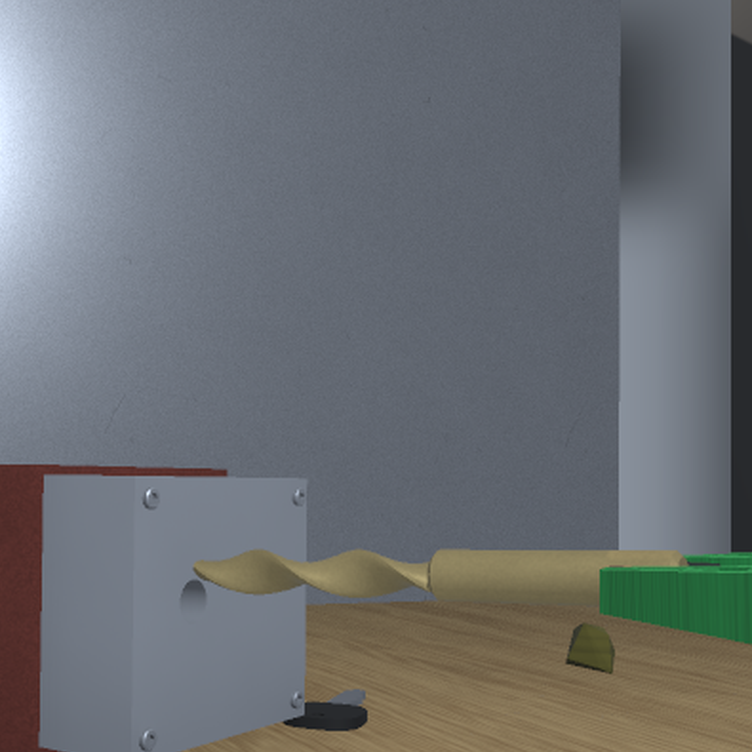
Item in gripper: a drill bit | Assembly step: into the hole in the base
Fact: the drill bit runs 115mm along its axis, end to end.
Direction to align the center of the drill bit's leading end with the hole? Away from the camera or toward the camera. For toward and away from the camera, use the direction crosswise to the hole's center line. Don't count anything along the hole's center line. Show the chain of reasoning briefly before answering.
Leading end at [206, 570], hole at [193, 601]
Gap along the axis ≈ 7.4 mm
Pushed straight in, it lands at [183, 569]
Its miss has a component of 13.0 px toward the camera
Scale that way ≈ 2.35 px/mm
Offset = 13.0 / 2.35 = 5.5 mm
So: Away
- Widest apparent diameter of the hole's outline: 44 px
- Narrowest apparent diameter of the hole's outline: 27 px
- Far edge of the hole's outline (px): [206, 602]
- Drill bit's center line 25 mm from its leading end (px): [289, 572]
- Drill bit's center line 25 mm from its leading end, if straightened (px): [289, 576]
